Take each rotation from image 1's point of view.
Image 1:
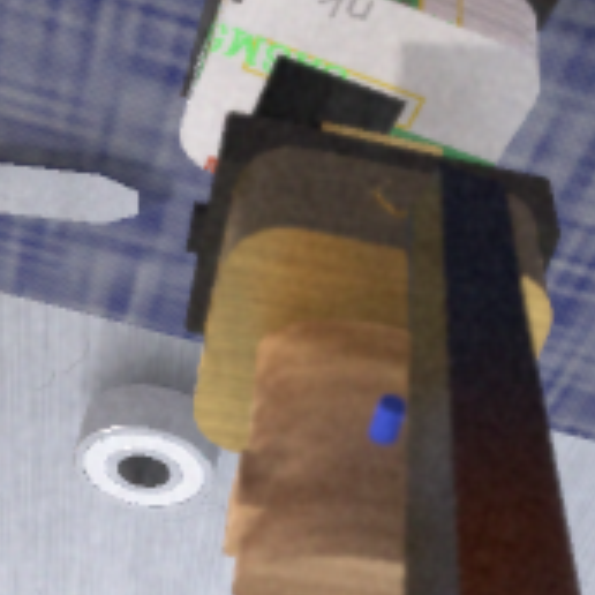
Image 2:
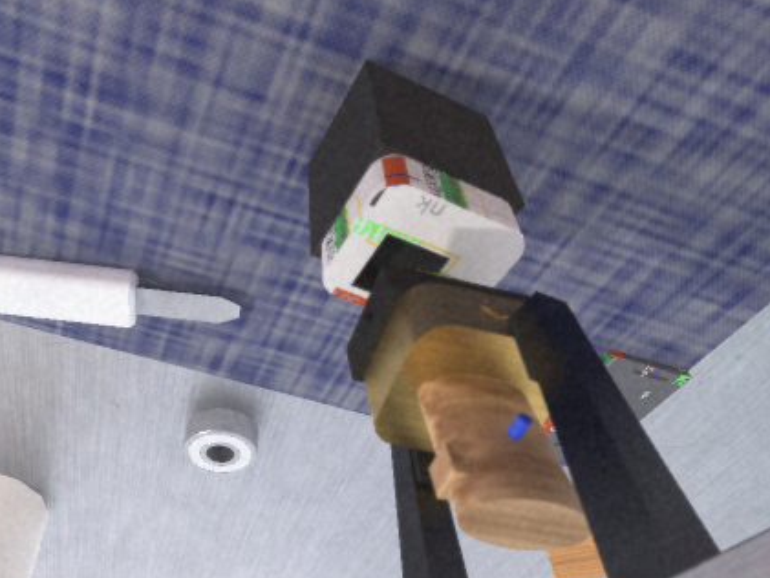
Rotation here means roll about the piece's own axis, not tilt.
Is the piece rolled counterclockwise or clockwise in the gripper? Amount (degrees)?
counterclockwise, 9°
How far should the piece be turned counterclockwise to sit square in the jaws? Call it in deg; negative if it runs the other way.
-9
